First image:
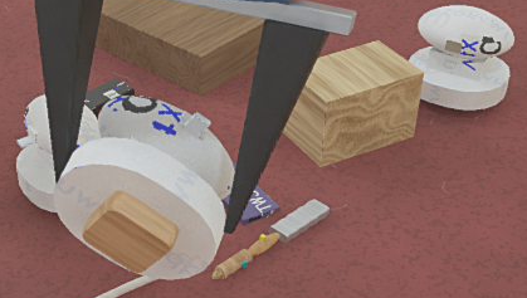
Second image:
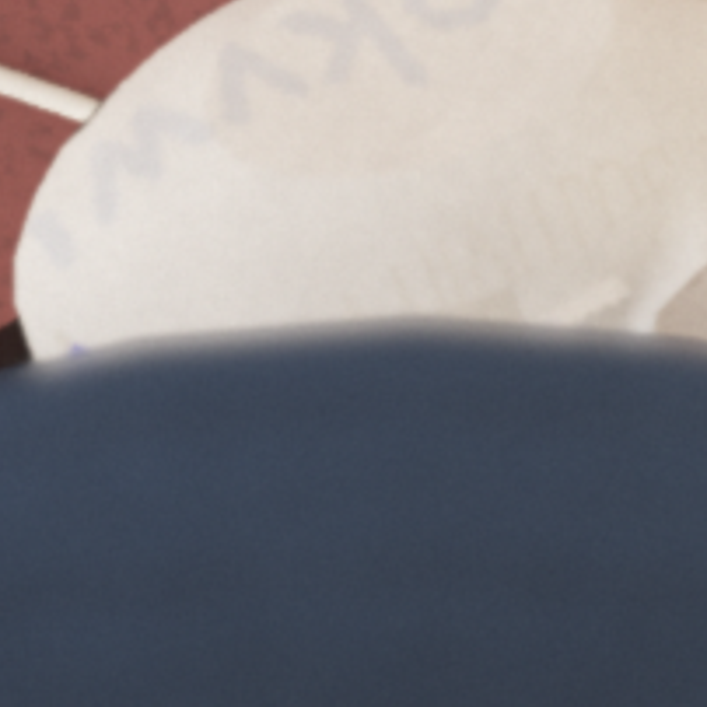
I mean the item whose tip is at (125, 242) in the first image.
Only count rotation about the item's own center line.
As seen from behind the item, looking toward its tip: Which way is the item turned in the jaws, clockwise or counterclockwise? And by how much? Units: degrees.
counterclockwise, 30.7 degrees
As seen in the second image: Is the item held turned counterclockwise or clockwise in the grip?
counterclockwise
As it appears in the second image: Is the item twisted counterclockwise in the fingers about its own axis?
yes
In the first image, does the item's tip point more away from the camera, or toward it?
toward
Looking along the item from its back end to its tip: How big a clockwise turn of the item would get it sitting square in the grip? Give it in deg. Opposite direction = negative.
30.7
